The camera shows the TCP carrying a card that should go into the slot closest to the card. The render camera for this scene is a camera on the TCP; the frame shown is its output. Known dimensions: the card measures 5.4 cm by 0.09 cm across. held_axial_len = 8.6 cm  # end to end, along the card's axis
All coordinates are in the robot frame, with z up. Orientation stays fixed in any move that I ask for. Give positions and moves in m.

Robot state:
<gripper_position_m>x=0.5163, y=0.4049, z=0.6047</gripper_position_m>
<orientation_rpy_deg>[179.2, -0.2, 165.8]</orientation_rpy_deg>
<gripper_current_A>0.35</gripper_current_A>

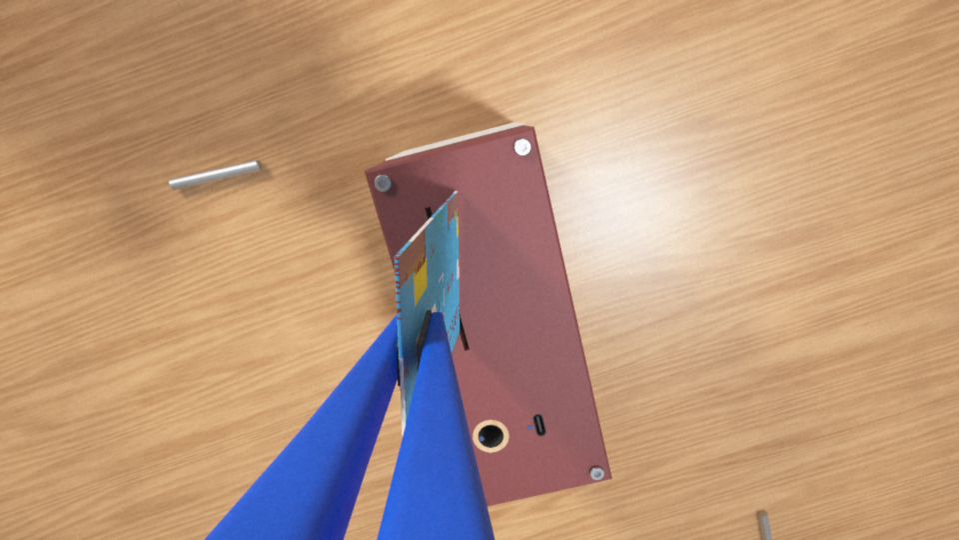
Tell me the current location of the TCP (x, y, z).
x=0.5163, y=0.4049, z=0.6047
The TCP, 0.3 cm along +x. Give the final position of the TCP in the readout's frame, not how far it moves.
x=0.5193, y=0.4049, z=0.6047
